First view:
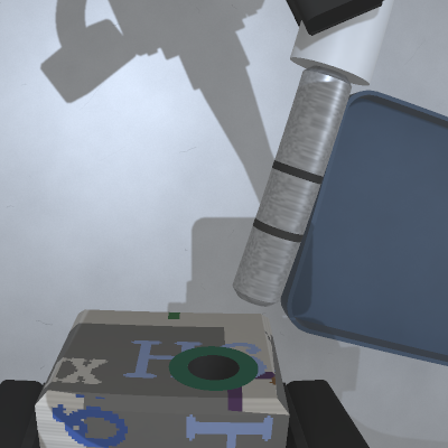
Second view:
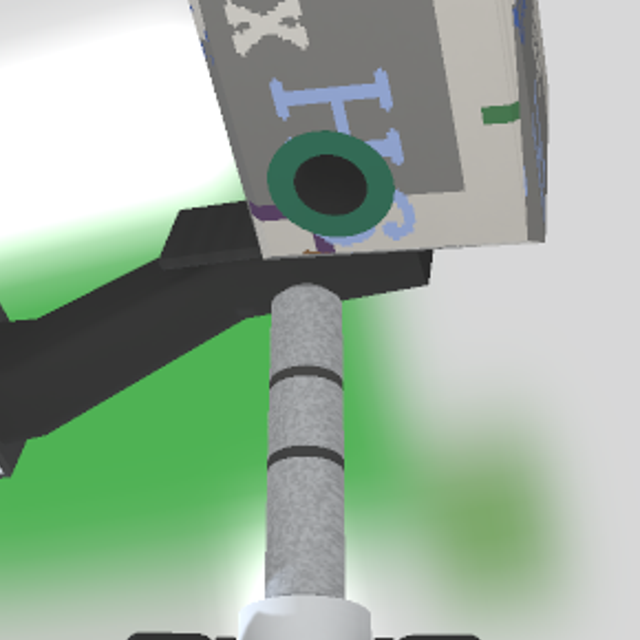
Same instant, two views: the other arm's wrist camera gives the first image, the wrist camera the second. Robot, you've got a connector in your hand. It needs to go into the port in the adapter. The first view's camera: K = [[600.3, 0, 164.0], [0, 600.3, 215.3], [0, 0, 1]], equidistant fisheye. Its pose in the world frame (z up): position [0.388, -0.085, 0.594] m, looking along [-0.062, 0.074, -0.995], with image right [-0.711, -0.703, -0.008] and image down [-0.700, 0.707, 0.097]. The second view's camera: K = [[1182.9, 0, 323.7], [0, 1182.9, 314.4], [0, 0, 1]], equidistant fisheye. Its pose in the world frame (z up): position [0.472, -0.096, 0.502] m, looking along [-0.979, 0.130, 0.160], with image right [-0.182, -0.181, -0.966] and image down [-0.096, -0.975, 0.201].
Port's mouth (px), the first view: [213, 367]
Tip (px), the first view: [253, 299]
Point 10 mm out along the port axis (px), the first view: [216, 300]
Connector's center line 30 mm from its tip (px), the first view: [329, 71]
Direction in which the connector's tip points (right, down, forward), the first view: [-0.30, 0.94, 0.17]
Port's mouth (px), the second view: [330, 185]
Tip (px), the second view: [307, 297]
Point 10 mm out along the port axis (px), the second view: [312, 249]
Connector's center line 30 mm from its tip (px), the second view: [304, 617]
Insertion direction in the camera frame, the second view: [0.16, -0.65, 0.74]
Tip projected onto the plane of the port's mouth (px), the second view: [326, 226]
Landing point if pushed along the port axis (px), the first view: [248, 372]

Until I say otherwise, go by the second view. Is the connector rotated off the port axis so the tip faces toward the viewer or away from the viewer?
Toward

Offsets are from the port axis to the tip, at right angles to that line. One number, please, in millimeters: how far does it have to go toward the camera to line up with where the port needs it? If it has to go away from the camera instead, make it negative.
+4.9 mm

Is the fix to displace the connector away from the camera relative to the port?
No

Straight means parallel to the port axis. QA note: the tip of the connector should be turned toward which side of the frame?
Right

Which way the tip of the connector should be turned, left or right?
It should be turned to the right.

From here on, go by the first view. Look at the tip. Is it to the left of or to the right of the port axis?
Right

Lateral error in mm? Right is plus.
4.8 mm
